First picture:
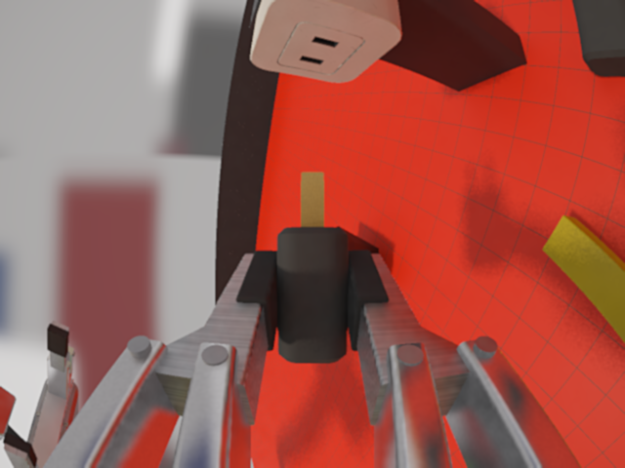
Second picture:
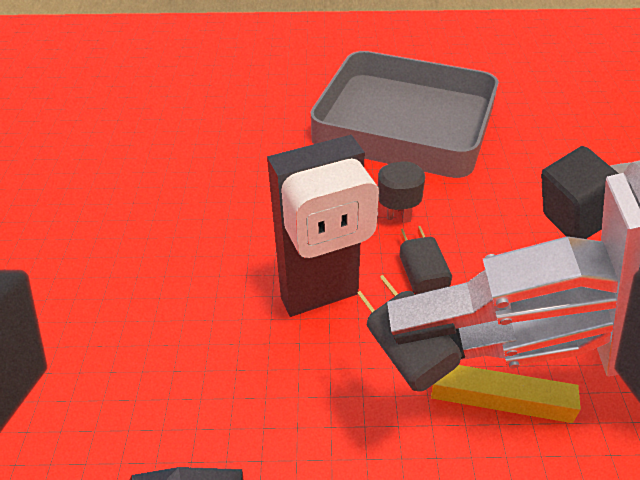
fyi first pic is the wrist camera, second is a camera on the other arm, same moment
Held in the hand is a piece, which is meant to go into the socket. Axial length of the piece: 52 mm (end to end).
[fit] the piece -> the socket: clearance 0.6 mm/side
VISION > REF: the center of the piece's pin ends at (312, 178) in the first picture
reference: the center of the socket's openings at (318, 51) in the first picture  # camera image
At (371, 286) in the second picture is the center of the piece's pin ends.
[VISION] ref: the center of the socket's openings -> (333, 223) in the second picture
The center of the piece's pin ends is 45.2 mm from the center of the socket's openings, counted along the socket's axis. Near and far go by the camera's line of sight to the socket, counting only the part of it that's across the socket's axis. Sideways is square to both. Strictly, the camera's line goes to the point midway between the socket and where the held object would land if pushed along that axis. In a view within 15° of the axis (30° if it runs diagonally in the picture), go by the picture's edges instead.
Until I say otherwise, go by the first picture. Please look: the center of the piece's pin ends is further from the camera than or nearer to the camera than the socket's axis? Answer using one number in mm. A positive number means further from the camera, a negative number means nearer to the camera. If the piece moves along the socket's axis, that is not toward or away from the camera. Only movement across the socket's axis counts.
0
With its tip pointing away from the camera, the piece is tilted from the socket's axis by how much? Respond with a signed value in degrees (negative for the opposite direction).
6
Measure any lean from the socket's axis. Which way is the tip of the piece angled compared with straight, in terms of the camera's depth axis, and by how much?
Away from the camera, 6°
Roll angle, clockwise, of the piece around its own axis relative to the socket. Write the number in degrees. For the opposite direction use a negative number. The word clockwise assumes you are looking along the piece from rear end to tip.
-20
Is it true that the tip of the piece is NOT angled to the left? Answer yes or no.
no
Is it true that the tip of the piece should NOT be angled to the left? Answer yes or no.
yes
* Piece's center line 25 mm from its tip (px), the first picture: (312, 262)
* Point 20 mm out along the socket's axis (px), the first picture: (315, 101)
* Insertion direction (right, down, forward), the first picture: [0.04, -1.00, -0.02]
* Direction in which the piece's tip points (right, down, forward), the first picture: [0.00, -1.00, 0.07]
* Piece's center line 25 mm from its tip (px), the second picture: (401, 325)
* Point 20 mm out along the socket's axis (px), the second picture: (349, 250)
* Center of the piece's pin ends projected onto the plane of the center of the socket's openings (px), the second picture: (333, 223)
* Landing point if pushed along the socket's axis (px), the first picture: (317, 51)
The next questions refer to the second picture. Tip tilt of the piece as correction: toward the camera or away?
As correction, the tip should be tilted 2° away from the camera.
